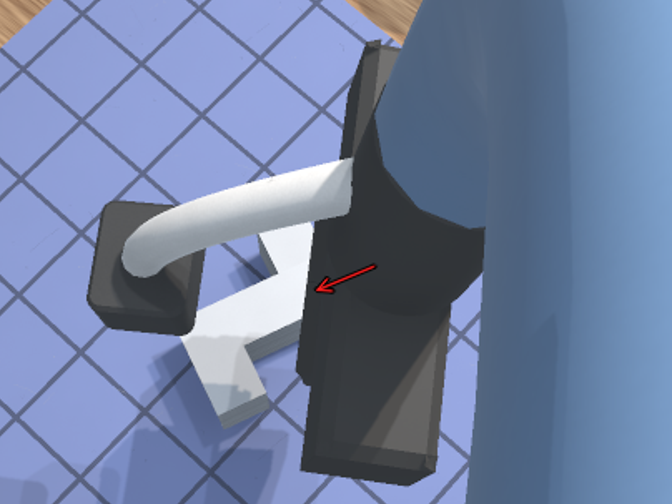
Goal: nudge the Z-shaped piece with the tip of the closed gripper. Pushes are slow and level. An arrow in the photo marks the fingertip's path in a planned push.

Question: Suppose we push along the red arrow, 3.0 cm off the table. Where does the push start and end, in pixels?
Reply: From (374, 266) to (317, 289)

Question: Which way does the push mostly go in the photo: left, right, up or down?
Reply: left

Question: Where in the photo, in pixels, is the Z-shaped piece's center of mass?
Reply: (263, 319)

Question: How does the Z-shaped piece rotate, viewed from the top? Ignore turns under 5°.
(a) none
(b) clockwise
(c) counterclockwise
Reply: a
